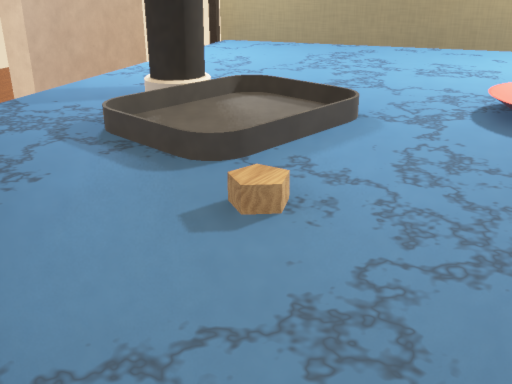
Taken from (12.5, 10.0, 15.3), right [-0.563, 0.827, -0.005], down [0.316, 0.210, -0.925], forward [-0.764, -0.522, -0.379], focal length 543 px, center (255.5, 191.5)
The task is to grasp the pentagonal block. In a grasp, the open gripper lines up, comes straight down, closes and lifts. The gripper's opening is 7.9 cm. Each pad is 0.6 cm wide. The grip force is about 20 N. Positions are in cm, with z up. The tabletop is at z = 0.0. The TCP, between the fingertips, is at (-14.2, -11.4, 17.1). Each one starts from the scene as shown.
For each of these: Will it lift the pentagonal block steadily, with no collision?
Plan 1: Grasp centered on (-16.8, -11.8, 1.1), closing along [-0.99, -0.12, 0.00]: No.
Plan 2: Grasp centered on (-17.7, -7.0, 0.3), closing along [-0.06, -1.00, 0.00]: No.
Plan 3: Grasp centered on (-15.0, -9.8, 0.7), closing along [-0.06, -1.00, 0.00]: No.
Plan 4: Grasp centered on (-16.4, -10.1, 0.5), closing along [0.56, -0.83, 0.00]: Yes.
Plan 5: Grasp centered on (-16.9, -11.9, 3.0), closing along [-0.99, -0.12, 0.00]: No.
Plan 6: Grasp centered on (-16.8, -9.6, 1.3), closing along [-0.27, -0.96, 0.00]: Yes.
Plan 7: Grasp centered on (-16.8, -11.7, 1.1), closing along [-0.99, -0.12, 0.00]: No.
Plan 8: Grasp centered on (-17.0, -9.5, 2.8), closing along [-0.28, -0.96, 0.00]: No.
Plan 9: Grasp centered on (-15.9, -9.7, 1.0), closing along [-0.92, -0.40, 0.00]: Yes.
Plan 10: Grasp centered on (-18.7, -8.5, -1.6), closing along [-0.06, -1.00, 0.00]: No.
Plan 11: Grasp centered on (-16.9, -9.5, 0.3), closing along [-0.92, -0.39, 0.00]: Yes.
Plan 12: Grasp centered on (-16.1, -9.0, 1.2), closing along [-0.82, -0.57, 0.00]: Yes.
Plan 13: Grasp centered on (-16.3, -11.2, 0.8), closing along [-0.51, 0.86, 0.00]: Yes.
